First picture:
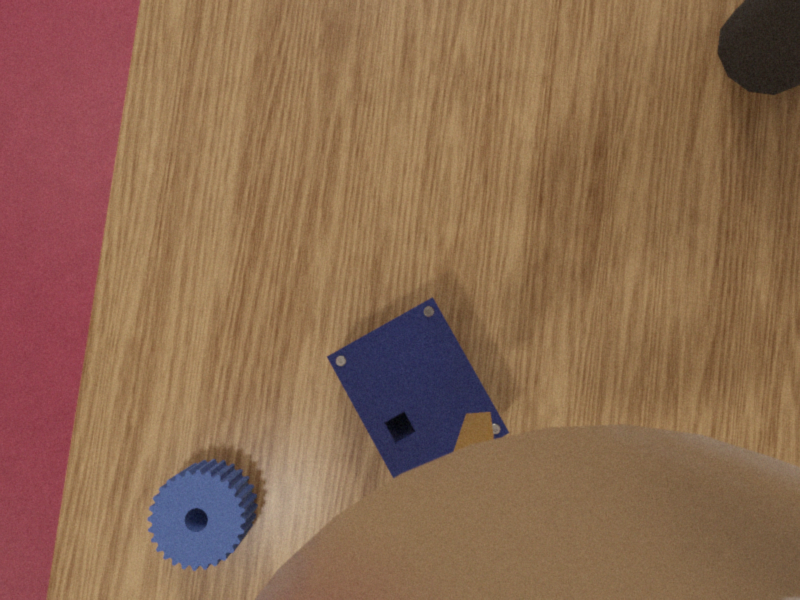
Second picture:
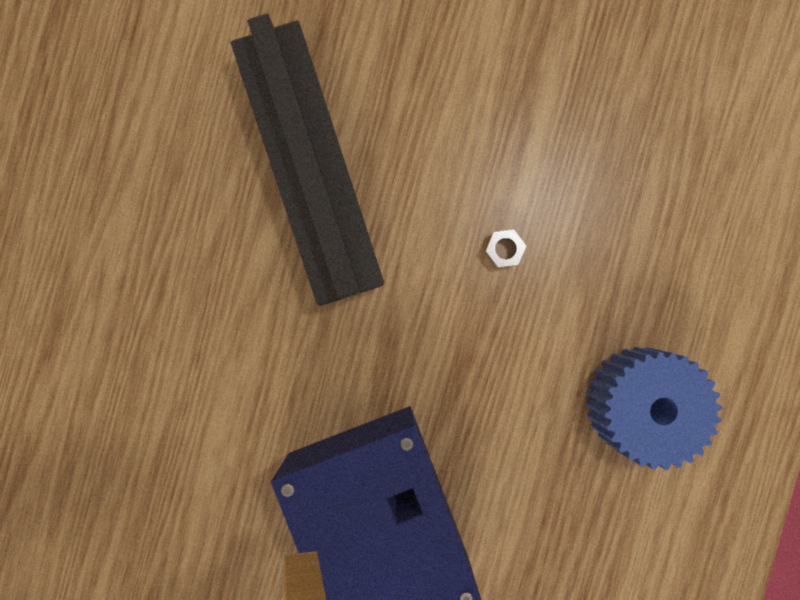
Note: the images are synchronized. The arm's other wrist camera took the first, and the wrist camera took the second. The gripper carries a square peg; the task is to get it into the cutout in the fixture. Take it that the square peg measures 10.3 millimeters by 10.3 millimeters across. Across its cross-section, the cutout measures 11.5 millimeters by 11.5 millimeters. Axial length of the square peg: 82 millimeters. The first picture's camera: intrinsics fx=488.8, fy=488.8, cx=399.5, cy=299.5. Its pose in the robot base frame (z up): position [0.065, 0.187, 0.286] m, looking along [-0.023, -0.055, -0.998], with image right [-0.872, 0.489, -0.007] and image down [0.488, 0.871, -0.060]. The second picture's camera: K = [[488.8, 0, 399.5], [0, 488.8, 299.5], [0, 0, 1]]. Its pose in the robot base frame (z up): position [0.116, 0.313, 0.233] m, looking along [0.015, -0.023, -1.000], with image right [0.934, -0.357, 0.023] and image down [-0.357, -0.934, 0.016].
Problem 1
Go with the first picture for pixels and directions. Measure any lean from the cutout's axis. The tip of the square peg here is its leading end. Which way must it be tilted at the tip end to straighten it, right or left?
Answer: left
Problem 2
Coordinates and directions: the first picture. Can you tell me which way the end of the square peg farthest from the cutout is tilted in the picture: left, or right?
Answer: Left
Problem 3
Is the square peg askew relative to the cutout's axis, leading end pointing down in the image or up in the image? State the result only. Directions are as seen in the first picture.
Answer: Up
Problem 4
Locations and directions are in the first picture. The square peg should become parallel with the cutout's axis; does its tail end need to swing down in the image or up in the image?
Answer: Up
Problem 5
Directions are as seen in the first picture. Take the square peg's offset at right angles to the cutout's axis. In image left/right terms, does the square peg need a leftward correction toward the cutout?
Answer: Yes
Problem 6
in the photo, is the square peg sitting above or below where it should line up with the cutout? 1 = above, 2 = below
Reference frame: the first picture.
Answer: 1
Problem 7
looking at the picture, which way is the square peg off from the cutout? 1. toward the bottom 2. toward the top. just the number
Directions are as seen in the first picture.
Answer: 2
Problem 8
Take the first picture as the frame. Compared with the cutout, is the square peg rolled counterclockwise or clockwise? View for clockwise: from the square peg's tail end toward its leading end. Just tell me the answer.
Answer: Clockwise
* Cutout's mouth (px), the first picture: (400, 427)
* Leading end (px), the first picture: (479, 424)
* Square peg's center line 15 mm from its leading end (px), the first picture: (477, 435)
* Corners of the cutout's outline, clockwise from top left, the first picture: (384, 422), (404, 411), (415, 431), (395, 443)
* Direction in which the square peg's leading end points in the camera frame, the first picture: [0.22, -0.04, 0.97]
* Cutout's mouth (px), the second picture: (404, 506)
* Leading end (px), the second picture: (300, 569)
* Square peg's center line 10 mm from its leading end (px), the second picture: (302, 584)
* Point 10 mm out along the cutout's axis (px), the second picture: (405, 518)
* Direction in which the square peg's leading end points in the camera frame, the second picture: [-0.25, 0.05, 0.97]
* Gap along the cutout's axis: 37.8 mm
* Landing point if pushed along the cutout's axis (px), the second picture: (317, 516)
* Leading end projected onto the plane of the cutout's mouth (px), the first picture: (468, 410)
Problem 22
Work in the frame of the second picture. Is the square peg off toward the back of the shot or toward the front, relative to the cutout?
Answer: Toward the back
